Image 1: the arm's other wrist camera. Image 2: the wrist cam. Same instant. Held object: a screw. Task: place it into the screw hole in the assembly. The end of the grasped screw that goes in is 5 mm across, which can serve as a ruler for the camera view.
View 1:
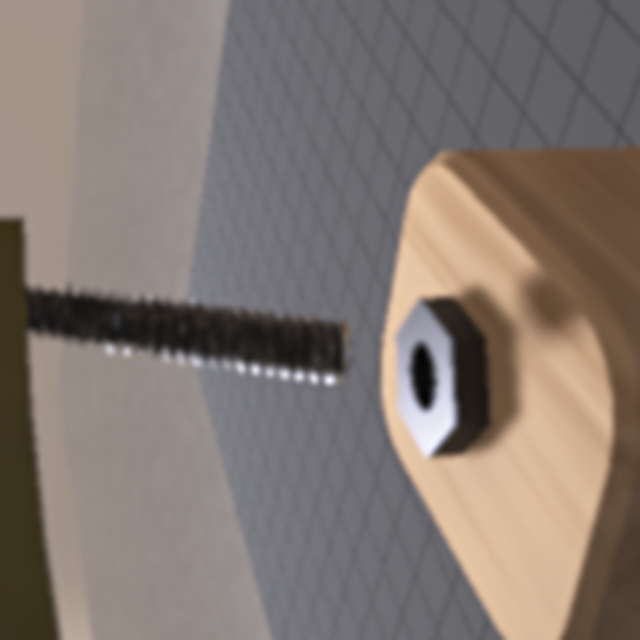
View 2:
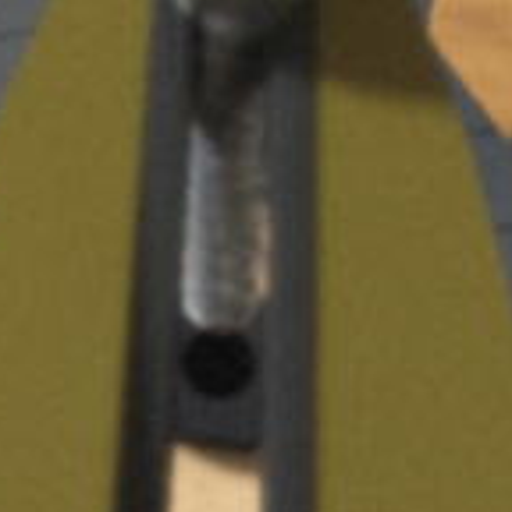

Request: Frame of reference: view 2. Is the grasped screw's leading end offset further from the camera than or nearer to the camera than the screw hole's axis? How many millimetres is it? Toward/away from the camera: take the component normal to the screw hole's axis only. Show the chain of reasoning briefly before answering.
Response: View 2: tip at (221, 299), screw hole at (219, 362)
View 1: tip at (344, 351), screw hole at (423, 376)
Let g be the gap along the axis, d the offset away from view 2's camera, and s the offset to the right in view 2
s ≈ 0.0 mm
In view 2 it looks 4.0 mm out along the axis: 0.34 g + 0.94 d = 4.0
In view 1 it looks 5.4 mm out along the axis: 0.93 g + 0.19 d - 0.32 s = 5.4
Solving: g = 5.3 mm, d = 2.3 mm
=> further, 2.3 mm

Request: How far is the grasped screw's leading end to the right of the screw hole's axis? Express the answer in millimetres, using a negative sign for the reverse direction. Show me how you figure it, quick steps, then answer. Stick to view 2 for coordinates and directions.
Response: Tip at (221, 299), screw hole at (219, 362)
Gap along the axis ≈ 5.4 mm
Pushed straight in, it lands at (220, 329)
Its miss has a component of 0.1 px to the right
Scale that way ≈ 14.71 px/mm
Offset = 0.1 / 14.71 = 0.0 mm
=> 0.0

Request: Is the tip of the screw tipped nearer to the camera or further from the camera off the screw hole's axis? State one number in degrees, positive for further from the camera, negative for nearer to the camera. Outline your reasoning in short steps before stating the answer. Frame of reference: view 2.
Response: If it were straight, the screw would be seen about 22° from end-on
It's seen about 32° from end-on
Its rear end leans 32 - 22 = 10° further from the camera, so its tip points nearer to the camera
=> -10

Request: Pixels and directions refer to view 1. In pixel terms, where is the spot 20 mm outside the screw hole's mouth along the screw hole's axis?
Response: (154, 383)

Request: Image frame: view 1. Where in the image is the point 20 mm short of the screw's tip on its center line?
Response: (79, 316)

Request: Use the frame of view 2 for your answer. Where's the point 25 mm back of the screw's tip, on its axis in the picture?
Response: (234, 58)

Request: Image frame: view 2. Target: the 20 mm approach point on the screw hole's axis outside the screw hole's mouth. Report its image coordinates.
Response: (223, 243)

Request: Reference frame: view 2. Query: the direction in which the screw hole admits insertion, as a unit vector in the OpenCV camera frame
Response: [-0.01, 0.57, 0.82]

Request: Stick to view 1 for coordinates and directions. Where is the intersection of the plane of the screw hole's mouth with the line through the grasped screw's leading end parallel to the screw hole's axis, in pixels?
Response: (414, 350)
